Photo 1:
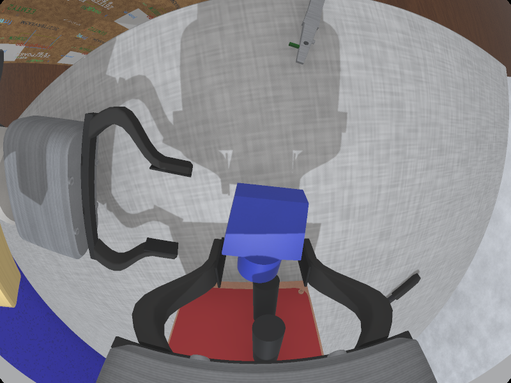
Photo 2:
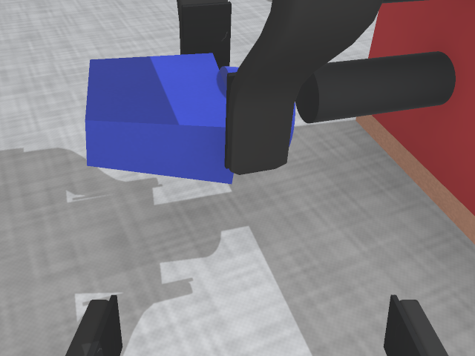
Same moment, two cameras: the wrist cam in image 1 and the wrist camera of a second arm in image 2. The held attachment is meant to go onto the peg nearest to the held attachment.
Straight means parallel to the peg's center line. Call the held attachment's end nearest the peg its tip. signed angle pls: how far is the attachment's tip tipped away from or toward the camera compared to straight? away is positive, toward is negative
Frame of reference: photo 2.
-2°
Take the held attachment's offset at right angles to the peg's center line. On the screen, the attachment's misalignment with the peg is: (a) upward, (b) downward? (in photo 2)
(b) downward
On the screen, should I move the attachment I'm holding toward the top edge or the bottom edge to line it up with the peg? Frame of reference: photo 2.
top
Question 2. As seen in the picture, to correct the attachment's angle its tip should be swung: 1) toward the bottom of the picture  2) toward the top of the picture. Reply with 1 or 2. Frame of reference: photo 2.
2
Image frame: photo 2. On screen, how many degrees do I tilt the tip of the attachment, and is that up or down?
9°, up
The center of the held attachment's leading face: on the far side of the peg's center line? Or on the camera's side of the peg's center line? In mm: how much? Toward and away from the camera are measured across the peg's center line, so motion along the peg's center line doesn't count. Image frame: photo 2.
3 mm to the camera's side
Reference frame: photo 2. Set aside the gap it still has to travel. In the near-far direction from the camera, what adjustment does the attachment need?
Move it farther from the camera.
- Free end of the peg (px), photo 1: (266, 280)
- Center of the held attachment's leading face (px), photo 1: (257, 266)
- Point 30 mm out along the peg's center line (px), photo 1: (268, 242)
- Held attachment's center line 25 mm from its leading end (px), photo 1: (263, 235)
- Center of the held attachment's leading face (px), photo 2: (279, 114)
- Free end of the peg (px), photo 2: (305, 94)
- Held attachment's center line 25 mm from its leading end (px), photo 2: (189, 112)
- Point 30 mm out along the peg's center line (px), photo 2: (204, 107)
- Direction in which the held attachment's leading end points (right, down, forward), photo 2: [0.97, 0.00, 0.25]
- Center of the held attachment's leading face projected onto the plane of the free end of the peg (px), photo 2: (312, 110)
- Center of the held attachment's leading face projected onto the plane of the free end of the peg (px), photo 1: (257, 277)
